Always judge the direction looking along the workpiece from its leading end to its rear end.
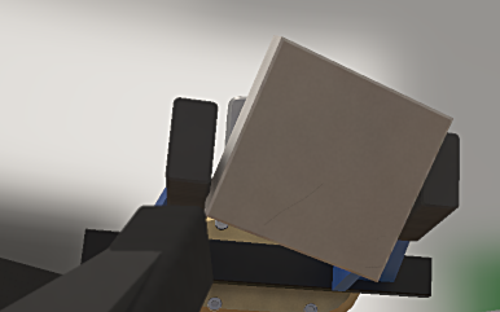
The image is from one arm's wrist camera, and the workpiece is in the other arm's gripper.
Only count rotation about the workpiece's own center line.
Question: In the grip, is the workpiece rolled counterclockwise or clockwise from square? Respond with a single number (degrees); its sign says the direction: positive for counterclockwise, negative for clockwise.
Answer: -16.8
